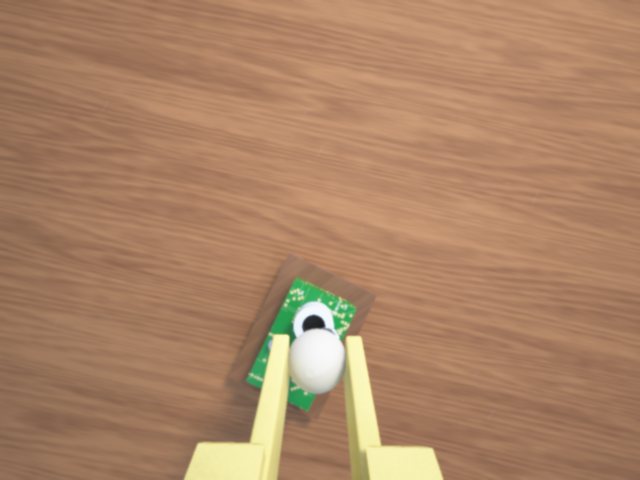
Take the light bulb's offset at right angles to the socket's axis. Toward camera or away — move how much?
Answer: 1.9 mm toward the camera.

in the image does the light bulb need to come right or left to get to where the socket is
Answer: left

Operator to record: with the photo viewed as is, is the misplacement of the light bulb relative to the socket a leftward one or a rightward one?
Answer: Rightward

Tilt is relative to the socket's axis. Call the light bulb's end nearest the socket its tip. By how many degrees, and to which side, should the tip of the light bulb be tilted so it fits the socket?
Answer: 11° to the left
